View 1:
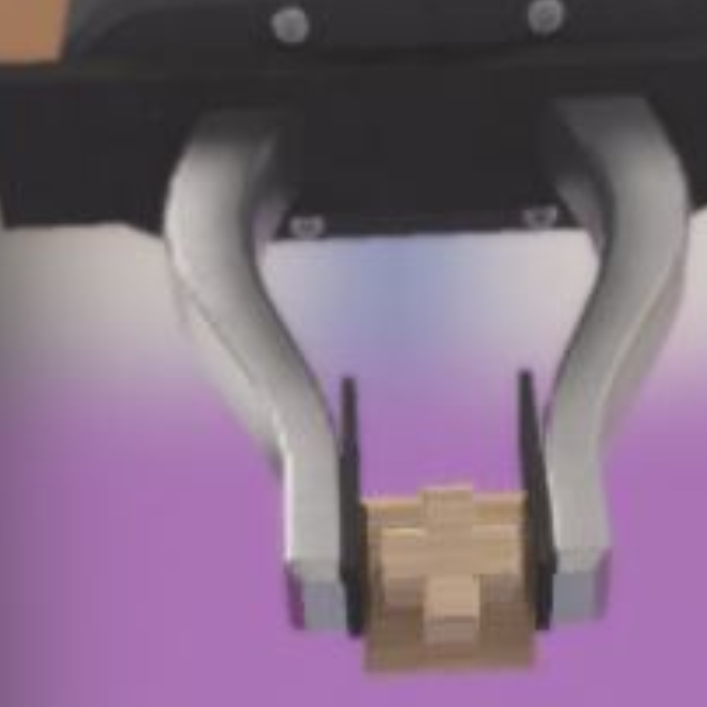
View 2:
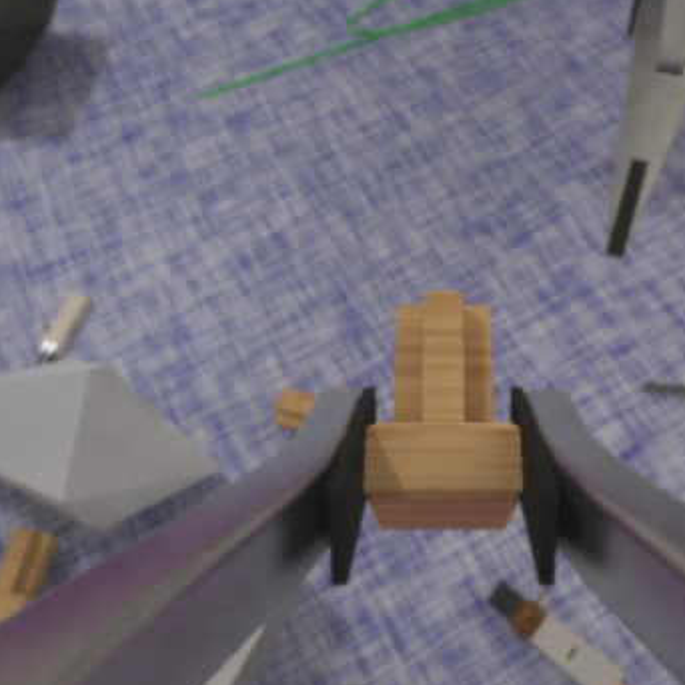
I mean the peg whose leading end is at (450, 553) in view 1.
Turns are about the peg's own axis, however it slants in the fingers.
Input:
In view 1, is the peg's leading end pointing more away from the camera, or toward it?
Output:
Toward
